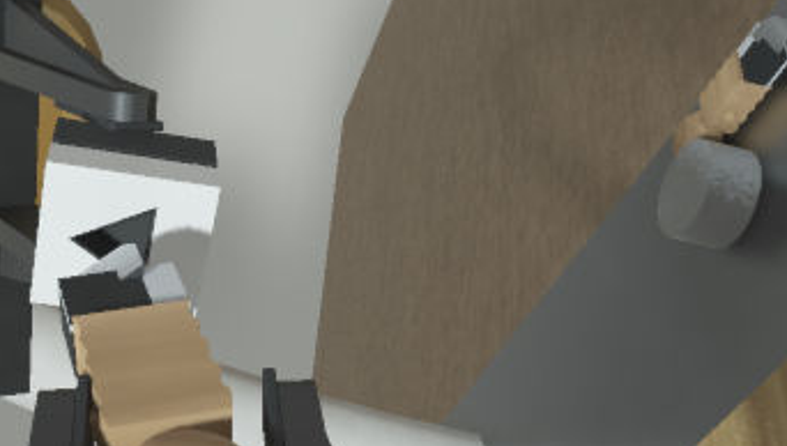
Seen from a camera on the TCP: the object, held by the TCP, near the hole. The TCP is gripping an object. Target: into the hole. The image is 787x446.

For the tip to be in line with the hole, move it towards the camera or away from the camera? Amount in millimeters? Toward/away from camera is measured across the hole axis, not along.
0.1 mm away
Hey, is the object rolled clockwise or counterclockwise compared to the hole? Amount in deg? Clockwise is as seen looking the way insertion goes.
11° counterclockwise
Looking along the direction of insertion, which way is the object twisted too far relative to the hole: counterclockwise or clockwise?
counterclockwise
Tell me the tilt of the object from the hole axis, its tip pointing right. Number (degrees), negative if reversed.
-13
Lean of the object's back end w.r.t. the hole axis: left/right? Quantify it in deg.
13° right
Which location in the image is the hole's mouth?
(122, 246)
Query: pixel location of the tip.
(108, 271)
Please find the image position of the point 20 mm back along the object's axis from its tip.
(132, 338)
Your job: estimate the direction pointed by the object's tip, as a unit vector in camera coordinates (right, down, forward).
[-0.24, -0.51, 0.83]
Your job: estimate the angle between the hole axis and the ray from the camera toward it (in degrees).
26
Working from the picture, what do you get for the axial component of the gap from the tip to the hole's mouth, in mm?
9.9
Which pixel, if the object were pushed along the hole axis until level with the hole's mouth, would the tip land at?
(111, 244)
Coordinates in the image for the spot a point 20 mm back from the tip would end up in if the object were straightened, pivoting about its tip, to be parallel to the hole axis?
(102, 333)
